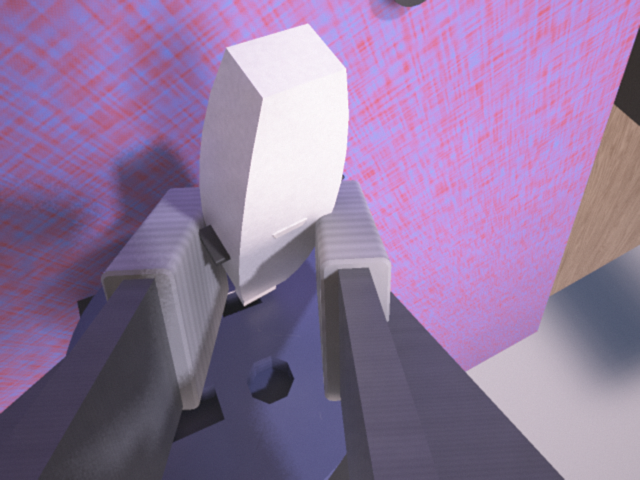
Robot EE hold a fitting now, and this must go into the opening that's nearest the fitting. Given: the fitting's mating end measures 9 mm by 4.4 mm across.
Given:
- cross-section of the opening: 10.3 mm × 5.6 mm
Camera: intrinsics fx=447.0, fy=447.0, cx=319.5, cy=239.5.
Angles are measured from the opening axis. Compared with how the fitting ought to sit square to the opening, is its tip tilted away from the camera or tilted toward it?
Away from the camera

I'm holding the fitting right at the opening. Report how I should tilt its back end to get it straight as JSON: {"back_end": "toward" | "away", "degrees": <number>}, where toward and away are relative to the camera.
{"back_end": "away", "degrees": 8}

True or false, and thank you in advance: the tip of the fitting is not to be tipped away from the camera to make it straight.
True

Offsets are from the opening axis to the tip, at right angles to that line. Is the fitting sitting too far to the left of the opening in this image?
No

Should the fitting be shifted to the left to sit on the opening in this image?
Yes

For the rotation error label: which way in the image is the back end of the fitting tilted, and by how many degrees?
Right, 6°

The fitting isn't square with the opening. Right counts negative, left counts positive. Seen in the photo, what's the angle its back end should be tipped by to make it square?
6°

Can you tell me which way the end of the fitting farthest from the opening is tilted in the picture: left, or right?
Right

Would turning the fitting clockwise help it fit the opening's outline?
Yes.

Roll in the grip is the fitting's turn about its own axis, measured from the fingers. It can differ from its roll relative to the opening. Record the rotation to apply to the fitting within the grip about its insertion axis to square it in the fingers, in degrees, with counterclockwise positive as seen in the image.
-30°

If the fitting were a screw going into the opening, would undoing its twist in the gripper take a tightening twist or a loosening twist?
It would take a tightening twist of 30 degrees.
